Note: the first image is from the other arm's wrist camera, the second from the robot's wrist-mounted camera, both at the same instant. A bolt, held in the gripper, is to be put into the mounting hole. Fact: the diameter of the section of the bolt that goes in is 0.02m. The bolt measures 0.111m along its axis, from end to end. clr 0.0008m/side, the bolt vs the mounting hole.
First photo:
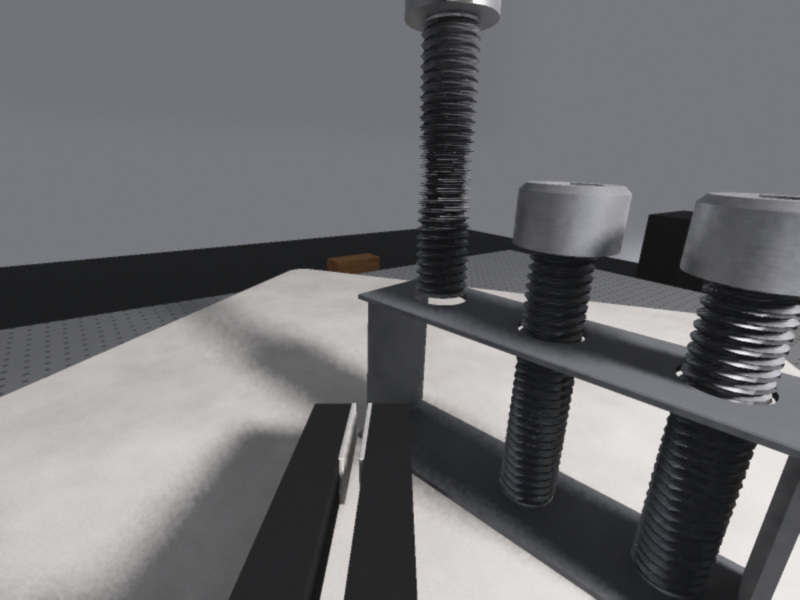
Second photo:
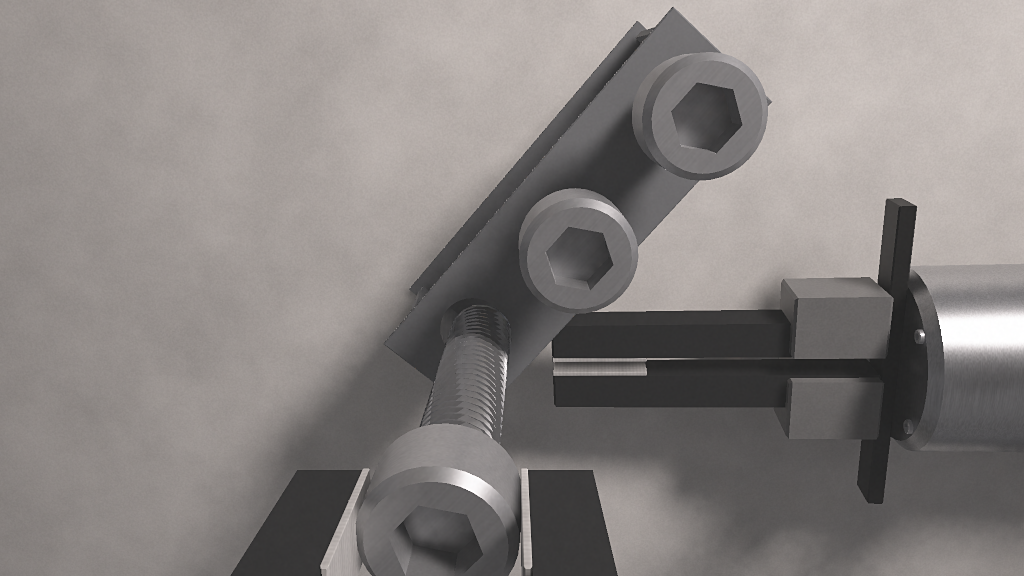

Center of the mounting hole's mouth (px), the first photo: (439, 296)
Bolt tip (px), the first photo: (440, 292)
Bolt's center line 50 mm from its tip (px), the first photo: (446, 156)
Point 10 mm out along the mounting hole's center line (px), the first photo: (441, 271)
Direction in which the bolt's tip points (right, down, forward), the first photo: [-0.01, 0.96, 0.28]
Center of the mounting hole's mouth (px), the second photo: (472, 329)
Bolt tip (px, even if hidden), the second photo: (481, 331)
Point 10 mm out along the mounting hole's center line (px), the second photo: (471, 339)
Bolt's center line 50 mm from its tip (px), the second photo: (467, 399)
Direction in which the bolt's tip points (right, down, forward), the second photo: [0.04, -0.30, 0.95]
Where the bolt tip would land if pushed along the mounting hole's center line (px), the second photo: (482, 329)
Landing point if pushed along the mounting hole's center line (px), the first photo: (440, 298)
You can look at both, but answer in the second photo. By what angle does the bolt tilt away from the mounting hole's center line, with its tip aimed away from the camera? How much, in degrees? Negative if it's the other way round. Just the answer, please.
-2
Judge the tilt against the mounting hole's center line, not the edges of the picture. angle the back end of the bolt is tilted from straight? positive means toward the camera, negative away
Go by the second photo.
-2°
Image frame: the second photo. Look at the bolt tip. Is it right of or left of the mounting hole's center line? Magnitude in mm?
Right, 3.0 mm
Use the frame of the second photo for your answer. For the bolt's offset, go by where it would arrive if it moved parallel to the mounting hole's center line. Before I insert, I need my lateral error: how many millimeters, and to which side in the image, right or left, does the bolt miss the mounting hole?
3.0 mm, right
